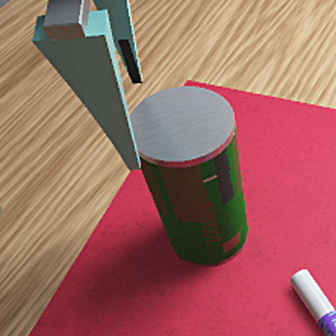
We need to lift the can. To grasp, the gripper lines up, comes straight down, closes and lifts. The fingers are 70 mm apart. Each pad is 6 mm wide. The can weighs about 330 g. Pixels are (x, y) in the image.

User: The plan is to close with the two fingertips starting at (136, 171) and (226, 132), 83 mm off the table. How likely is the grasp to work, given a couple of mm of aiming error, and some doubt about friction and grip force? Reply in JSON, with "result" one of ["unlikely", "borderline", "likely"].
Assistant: {"result": "likely"}
